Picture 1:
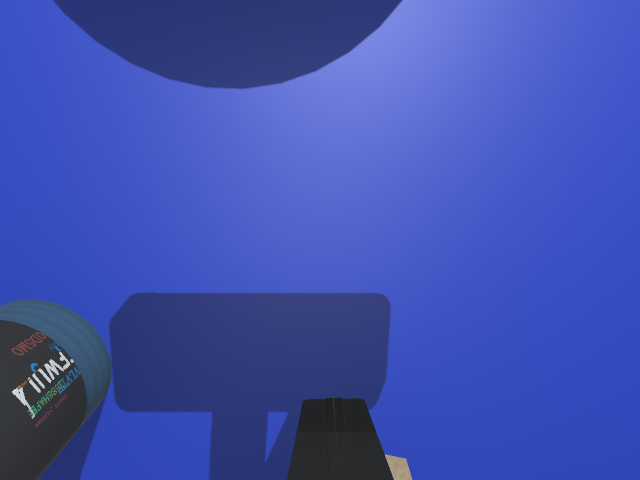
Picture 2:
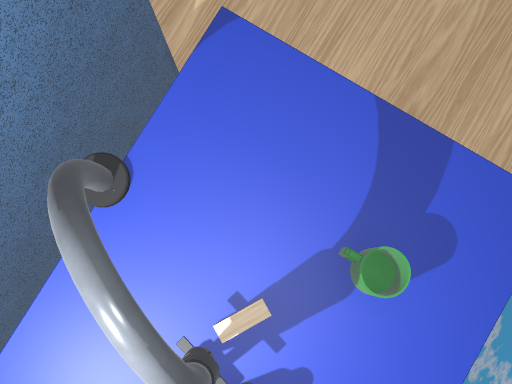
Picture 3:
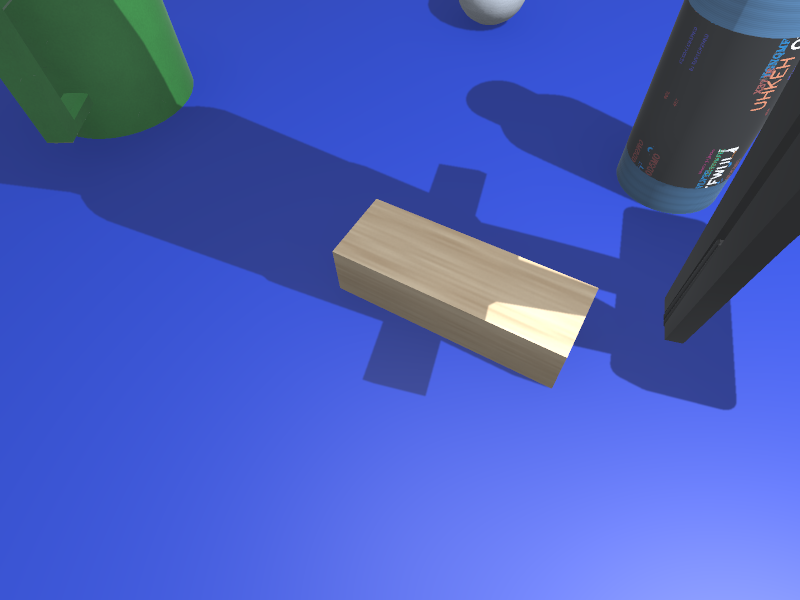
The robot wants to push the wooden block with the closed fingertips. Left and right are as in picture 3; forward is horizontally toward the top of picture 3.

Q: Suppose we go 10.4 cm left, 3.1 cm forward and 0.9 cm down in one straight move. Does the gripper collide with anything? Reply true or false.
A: true
